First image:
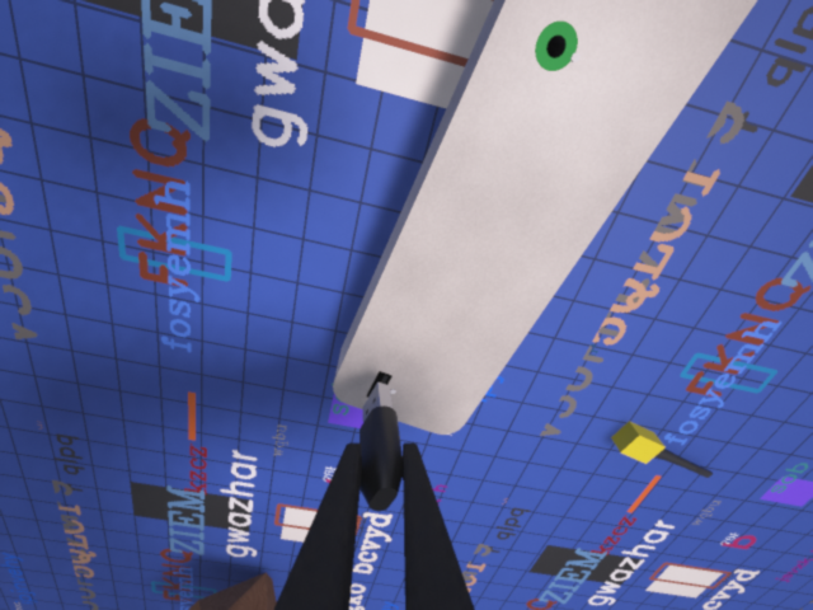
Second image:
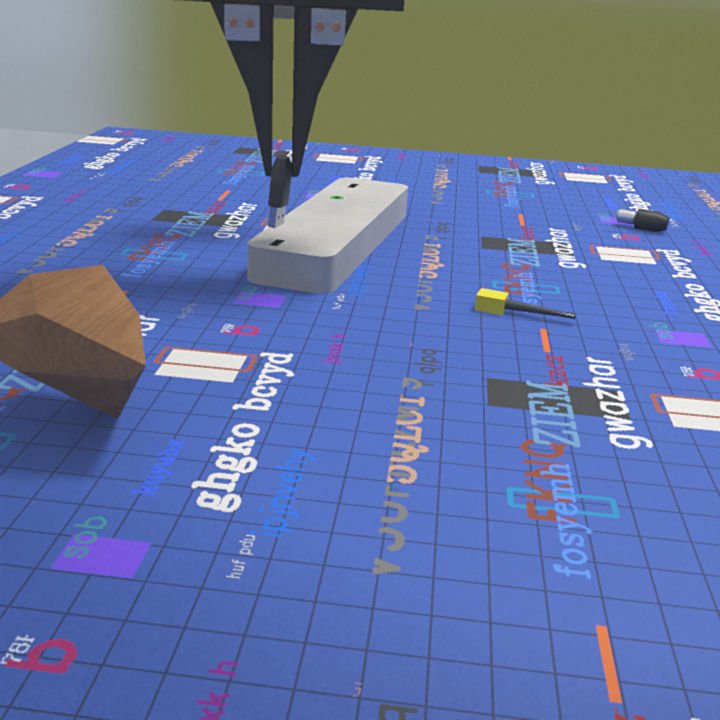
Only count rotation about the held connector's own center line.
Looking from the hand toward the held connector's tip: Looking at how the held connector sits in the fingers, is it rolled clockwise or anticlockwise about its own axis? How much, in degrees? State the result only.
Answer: clockwise, 28°

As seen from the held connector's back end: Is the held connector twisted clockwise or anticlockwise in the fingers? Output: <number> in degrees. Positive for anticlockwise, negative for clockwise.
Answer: -28
